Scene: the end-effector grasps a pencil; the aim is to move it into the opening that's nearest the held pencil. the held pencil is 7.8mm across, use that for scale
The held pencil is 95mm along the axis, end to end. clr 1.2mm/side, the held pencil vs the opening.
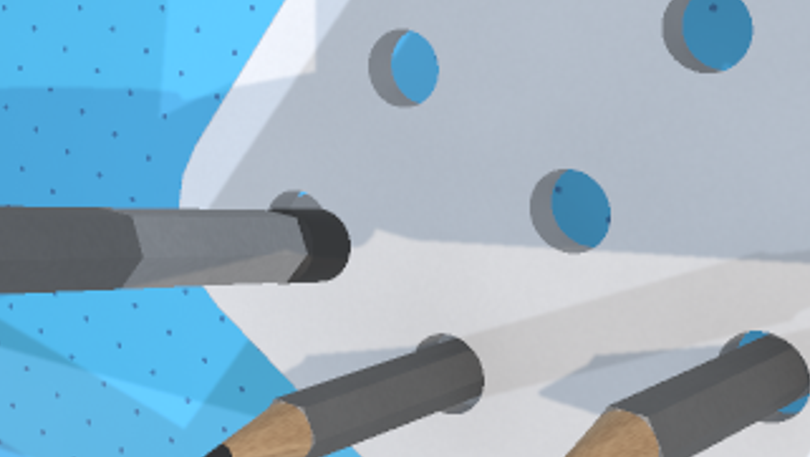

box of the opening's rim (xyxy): [529, 168, 610, 253]
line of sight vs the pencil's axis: 31°
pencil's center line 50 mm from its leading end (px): (22, 249)
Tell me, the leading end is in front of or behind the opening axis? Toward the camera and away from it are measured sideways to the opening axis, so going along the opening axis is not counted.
behind
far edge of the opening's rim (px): (531, 220)
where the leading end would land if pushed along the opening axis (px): (506, 202)
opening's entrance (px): (569, 211)
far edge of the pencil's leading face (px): (300, 250)
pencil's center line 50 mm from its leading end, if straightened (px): (5, 319)
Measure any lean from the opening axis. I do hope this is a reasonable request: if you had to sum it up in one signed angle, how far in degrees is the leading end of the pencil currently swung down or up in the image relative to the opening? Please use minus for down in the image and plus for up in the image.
-6°
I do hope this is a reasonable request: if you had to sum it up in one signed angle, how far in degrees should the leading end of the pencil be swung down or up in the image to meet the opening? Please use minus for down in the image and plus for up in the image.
+6°
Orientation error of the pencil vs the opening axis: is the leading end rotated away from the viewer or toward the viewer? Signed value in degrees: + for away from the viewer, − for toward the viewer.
4
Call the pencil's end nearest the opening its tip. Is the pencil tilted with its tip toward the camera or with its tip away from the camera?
It's tilted 4° with its tip away from the camera.
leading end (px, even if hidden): (323, 245)
